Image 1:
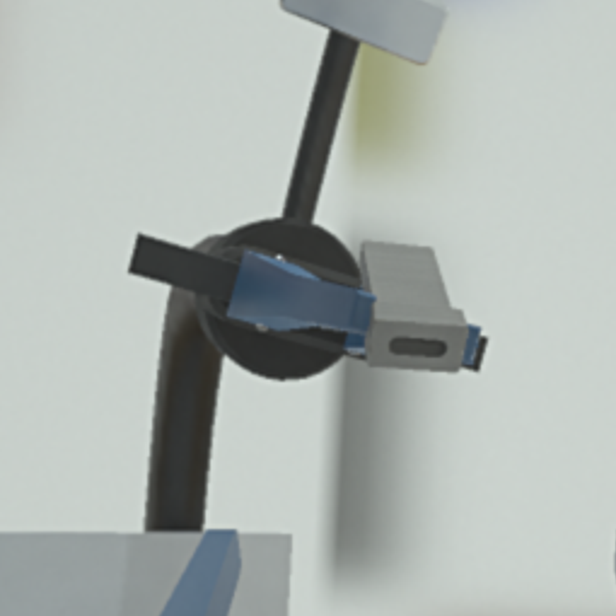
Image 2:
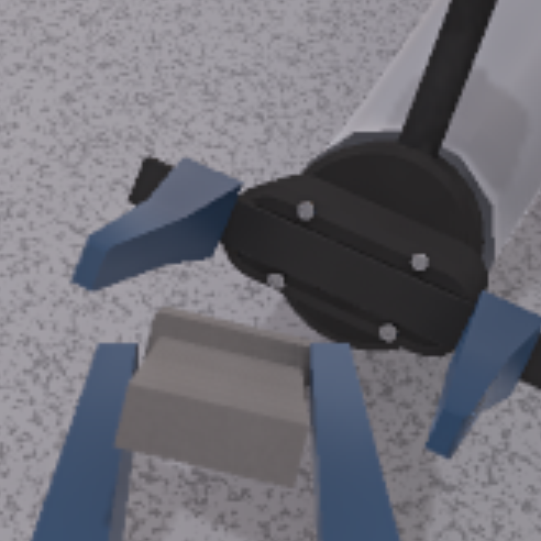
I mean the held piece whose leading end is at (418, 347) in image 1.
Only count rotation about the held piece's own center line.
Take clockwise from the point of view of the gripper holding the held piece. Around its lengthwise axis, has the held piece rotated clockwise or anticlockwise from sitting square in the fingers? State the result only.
Clockwise

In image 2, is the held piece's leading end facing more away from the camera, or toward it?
Away

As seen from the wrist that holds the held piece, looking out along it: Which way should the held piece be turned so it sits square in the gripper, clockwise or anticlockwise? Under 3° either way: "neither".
Anticlockwise

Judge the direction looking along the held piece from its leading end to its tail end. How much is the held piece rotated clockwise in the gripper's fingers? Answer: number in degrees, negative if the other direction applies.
-13
